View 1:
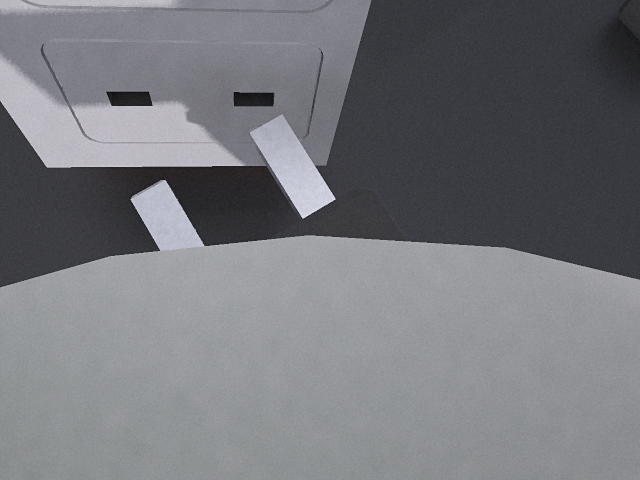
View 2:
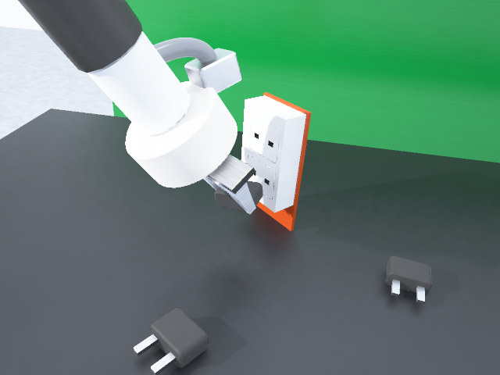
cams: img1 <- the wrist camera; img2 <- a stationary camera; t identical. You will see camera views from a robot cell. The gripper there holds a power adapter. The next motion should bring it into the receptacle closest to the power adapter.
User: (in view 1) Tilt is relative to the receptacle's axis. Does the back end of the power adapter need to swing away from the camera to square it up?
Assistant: No
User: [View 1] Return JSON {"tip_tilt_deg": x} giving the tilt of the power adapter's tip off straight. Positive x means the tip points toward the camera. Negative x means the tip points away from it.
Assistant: {"tip_tilt_deg": 3.6}
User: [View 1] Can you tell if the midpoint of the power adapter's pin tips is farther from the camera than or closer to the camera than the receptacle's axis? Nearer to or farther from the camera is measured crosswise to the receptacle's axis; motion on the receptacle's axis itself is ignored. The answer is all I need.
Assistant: Closer
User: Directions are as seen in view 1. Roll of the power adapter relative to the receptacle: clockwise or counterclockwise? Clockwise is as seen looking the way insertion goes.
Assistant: Counterclockwise
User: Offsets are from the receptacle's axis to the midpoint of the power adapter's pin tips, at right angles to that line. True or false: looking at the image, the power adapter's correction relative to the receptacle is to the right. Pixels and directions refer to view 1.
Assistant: False
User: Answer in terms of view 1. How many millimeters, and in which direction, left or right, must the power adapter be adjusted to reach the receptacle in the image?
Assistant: 2.6 mm, left
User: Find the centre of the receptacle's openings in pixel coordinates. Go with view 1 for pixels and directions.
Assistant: (192, 99)
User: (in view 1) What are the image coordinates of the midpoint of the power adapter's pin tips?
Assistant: (207, 157)
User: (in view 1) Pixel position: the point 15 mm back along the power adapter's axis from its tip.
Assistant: (253, 233)
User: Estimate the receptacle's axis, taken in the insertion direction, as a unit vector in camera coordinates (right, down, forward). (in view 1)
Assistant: [-0.05, -0.95, 0.31]
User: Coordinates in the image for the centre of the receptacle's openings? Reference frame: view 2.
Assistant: (260, 177)
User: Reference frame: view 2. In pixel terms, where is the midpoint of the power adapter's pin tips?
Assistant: (251, 177)
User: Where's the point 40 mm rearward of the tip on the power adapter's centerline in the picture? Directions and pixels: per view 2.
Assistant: (235, 199)
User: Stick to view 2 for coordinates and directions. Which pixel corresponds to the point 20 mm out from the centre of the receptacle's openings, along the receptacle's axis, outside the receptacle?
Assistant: (245, 182)
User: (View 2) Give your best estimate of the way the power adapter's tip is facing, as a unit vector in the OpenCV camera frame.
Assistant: [0.38, -0.53, 0.75]
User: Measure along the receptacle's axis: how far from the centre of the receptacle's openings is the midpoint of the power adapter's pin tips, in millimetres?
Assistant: 14.1 mm
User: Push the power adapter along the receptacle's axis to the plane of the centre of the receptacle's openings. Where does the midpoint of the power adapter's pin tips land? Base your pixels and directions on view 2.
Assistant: (262, 173)
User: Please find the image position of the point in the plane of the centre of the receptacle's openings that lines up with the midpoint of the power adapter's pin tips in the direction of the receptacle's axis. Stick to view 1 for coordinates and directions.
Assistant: (207, 82)
